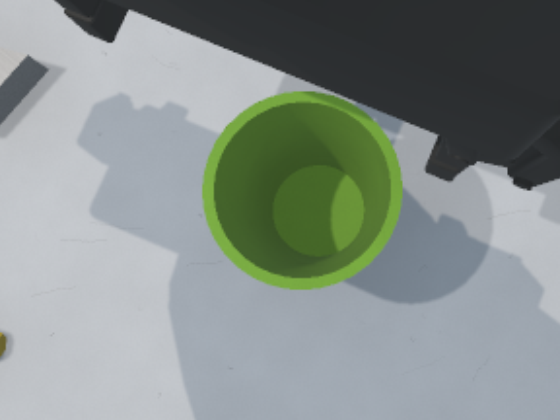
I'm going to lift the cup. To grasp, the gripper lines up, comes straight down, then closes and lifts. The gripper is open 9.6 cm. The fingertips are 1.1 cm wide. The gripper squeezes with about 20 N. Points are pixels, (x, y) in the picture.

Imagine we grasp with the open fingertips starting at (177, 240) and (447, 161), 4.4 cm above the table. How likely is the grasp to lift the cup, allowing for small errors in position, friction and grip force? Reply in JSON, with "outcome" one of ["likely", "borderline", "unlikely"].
{"outcome": "likely"}
